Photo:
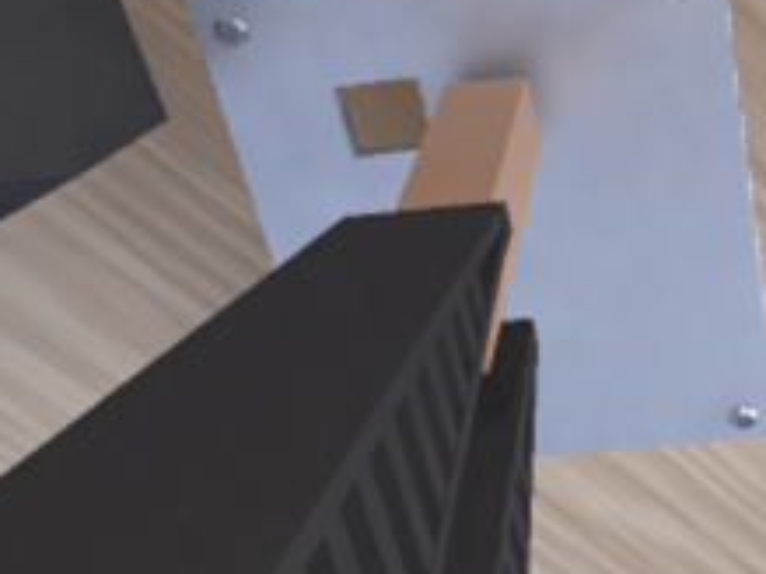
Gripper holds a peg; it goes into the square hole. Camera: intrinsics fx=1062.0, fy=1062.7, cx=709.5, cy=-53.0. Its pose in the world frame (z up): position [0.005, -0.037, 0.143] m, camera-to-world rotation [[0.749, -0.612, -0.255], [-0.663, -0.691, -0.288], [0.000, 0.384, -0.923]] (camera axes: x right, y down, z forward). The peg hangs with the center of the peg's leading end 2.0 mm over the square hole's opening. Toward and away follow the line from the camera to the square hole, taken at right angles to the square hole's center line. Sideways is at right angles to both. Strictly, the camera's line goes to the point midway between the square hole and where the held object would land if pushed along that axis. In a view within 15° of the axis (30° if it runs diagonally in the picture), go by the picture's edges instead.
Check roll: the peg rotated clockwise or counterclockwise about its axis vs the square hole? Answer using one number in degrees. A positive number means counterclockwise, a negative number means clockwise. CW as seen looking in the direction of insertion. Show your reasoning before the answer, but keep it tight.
Across its tip, its midline runs from (454, 117) to (534, 110)
Matched to the square hole, that would run from (454, 117) to (534, 110)
So it's rolled about 0°
Answer: 0
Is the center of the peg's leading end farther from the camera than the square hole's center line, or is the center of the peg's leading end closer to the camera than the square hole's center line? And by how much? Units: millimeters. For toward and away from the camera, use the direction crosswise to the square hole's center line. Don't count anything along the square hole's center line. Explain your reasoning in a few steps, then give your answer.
Tip at (494, 114), square hole at (384, 119)
Gap along the axis ≈ 2.0 mm
Pushed straight in, it lands at (497, 106)
Its miss has a component of 54.2 px closer to the camera
Scale that way ≈ 6.19 px/mm
Offset = 54.2 / 6.19 = 8.8 mm
Answer: closer, 8.8 mm
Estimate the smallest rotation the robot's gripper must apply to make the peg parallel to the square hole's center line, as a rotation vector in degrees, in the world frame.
[-4, 4, 0]
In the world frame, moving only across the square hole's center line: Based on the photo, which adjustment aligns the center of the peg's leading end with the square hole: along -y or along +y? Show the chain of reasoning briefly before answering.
Move right ≈ -13.2 mm, along [0.39, -0.92, 0.00]
Move farther from the camera ≈ 8.7 mm, along [-0.92, -0.39, 0.00]
y: -13.2 × -0.92 + 8.7 × -0.39 = 8.8 mm
Answer: +y
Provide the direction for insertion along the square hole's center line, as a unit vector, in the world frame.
[0.00, 0.00, -1.00]
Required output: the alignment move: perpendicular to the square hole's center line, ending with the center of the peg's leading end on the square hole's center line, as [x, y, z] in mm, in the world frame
[-13.2, 8.8, 0.0]
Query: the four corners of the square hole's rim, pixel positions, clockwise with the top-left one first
(334, 88), (415, 80), (433, 150), (354, 158)
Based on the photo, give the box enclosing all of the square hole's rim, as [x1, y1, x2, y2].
[334, 80, 433, 158]
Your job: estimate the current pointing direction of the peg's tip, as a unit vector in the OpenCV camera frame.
[0.01, -0.47, 0.88]
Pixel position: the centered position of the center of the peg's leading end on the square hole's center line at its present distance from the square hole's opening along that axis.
(380, 127)
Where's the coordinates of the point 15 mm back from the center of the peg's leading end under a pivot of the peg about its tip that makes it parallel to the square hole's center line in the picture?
(471, 178)
